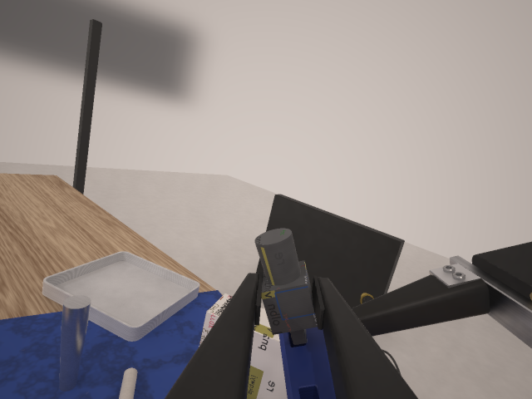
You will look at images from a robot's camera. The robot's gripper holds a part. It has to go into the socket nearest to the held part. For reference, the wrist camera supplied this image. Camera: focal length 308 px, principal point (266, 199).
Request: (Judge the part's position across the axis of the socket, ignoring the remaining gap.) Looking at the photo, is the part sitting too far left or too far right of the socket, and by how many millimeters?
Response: Too far right, 1.6 mm
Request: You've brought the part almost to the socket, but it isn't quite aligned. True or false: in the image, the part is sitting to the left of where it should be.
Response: False
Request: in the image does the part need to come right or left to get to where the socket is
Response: left
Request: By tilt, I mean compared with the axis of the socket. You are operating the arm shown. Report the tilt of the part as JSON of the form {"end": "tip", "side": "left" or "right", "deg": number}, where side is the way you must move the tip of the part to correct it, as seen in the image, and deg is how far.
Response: {"end": "tip", "side": "left", "deg": 7}
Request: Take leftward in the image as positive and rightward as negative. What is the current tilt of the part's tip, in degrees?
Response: -7°
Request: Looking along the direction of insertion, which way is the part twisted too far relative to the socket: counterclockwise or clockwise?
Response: clockwise
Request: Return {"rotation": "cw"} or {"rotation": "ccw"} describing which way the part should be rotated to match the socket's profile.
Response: {"rotation": "ccw"}
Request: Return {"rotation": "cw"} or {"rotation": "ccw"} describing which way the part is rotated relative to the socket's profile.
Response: {"rotation": "cw"}
